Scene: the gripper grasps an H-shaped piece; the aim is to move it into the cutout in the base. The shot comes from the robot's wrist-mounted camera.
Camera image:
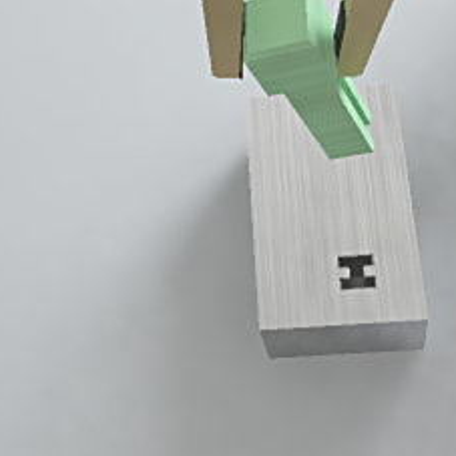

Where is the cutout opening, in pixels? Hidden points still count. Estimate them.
(356, 271)

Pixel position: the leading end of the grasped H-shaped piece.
(350, 136)

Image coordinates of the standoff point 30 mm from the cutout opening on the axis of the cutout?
(354, 231)

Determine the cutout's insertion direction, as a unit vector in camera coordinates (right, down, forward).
[0.21, 0.47, 0.86]

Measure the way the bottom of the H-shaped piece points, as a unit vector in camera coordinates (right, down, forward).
[0.44, 0.43, 0.79]

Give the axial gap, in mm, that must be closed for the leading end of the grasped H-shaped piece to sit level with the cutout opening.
82.3 mm

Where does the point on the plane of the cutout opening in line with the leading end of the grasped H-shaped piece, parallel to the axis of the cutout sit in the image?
(357, 271)

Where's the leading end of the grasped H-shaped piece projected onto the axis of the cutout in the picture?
(349, 136)

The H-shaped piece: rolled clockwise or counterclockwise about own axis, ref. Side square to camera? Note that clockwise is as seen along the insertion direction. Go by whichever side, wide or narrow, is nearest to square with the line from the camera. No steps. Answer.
clockwise

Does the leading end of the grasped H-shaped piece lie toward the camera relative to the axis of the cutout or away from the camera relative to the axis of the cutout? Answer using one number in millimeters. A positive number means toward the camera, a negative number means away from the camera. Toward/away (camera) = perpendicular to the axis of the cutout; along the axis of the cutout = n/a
0.0

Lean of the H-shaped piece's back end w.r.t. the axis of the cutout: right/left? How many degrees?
left, 14.1°

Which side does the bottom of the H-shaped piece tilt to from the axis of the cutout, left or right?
right
